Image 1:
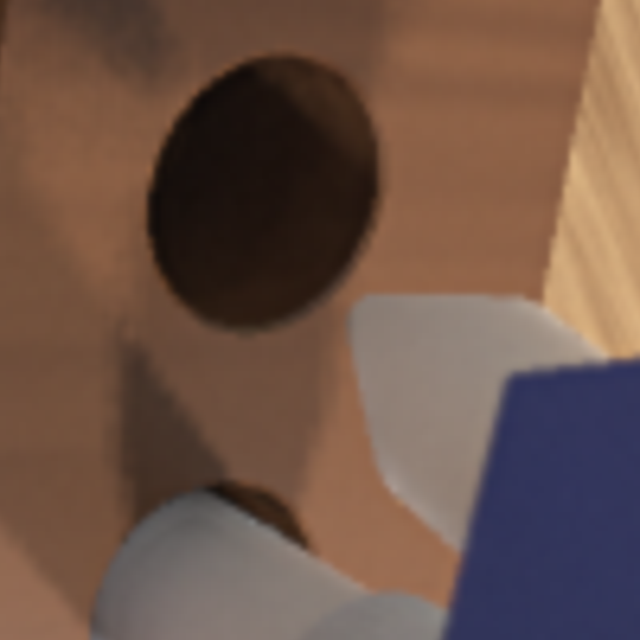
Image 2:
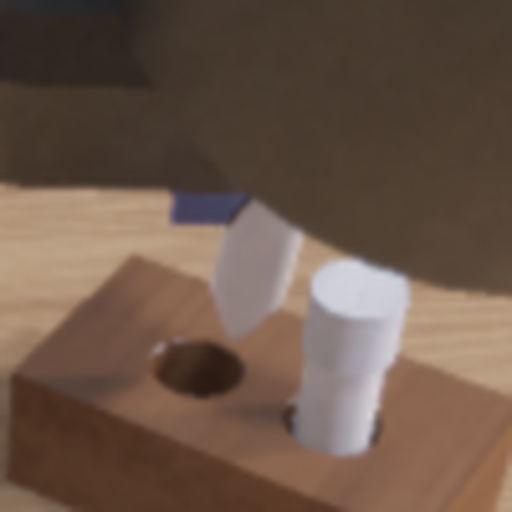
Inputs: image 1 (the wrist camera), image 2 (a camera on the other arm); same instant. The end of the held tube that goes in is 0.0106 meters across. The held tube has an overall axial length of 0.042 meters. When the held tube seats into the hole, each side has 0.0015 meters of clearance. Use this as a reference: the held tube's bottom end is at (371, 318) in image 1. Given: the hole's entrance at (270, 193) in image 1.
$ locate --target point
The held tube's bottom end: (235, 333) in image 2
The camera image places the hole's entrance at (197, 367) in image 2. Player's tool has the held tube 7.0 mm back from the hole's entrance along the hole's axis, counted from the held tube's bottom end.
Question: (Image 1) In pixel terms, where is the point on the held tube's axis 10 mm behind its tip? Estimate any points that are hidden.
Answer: (481, 411)

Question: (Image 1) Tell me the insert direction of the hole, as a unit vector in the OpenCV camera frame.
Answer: [-0.73, -0.28, 0.62]

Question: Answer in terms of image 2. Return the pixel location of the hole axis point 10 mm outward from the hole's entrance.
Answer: (204, 312)

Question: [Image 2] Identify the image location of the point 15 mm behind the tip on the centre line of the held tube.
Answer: (255, 258)

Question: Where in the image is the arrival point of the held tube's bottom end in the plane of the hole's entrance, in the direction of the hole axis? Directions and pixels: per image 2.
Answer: (229, 370)

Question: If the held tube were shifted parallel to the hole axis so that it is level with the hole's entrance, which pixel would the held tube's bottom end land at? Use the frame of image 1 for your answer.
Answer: (288, 279)

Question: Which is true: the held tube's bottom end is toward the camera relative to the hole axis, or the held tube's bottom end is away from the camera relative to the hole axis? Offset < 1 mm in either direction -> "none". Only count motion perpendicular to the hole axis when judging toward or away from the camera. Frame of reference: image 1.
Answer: away

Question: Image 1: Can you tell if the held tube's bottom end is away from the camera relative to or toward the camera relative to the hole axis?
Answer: away
